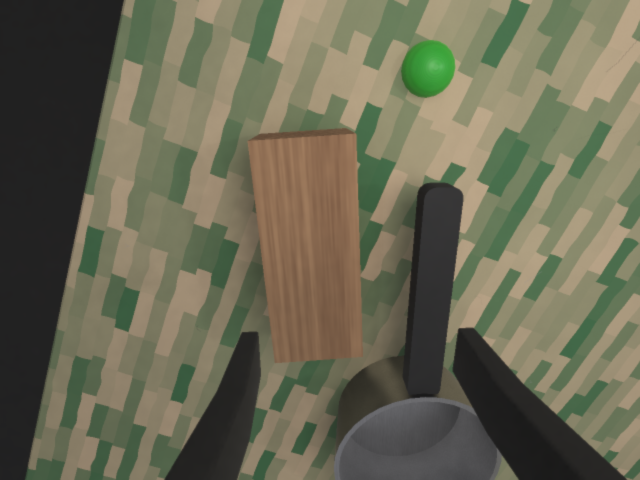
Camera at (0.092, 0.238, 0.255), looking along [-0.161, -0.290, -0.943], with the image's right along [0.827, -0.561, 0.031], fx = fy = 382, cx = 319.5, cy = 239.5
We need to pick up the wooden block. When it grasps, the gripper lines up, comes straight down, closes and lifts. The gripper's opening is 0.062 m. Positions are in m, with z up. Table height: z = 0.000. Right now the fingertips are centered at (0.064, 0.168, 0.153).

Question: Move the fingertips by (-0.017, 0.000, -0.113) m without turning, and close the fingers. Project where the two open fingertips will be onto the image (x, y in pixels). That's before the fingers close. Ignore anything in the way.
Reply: (259, 253) and (362, 251)

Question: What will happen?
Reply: It's held firmly, and lifts cleanly.

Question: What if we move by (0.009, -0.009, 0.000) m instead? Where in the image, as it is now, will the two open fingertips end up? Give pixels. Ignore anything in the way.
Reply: (299, 361) and (491, 357)

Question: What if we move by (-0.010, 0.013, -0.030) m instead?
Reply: (227, 294) and (388, 292)
